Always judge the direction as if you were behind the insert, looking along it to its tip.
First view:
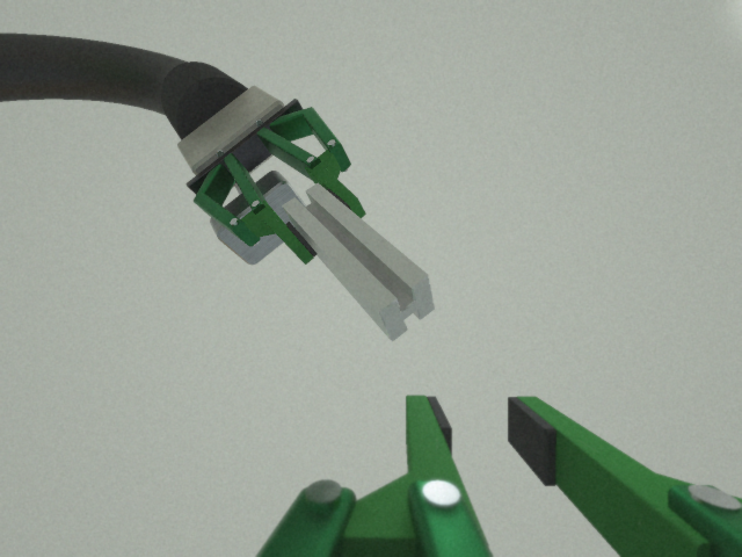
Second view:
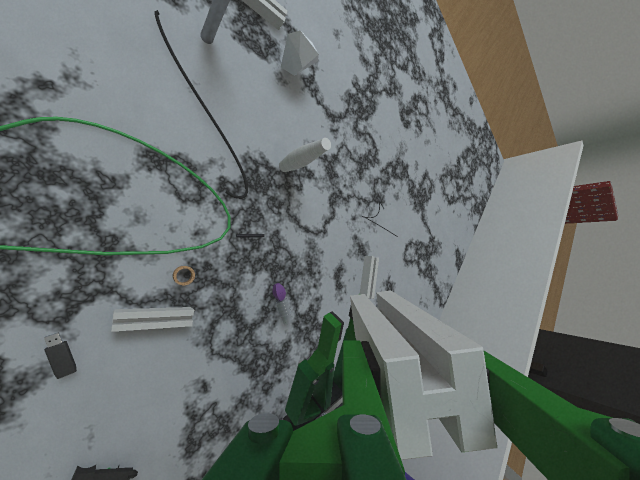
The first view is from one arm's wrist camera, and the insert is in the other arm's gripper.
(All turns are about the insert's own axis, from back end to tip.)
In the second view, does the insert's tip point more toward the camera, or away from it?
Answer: Away
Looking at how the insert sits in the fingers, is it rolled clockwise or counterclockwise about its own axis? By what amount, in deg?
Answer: 7.8° counterclockwise
